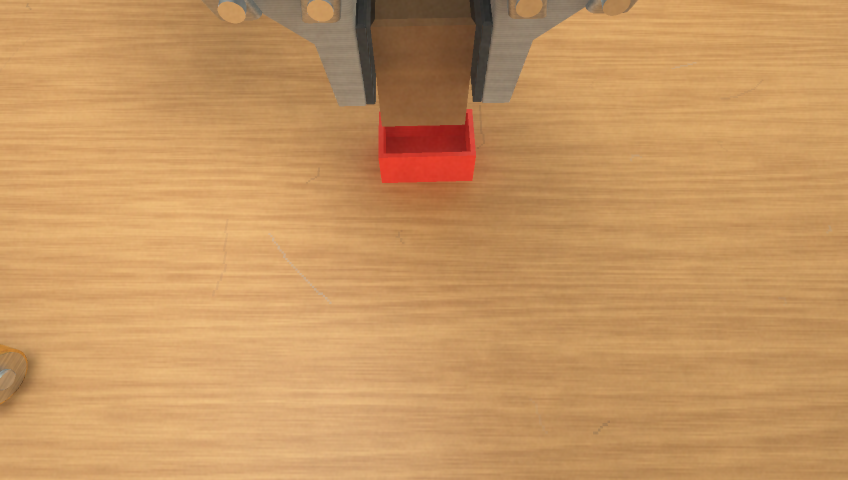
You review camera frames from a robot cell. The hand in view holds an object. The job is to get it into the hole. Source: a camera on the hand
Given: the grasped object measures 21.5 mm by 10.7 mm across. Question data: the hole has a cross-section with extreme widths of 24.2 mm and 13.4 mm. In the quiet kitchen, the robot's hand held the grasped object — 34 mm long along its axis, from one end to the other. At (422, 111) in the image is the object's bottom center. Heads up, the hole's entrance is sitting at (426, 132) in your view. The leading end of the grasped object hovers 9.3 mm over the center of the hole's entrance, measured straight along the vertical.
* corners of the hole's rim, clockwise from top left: (383, 115), (467, 112), (470, 151), (383, 153)
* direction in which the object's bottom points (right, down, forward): [0.00, 0.43, 0.90]
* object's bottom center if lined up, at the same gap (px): (426, 111)
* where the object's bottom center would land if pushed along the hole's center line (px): (423, 133)

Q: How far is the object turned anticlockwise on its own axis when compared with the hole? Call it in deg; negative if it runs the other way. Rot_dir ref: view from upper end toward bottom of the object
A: 0

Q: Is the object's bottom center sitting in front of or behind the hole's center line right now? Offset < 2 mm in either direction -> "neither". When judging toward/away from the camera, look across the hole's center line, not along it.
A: neither

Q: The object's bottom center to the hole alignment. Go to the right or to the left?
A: right

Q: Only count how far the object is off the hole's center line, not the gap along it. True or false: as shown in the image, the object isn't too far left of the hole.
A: False
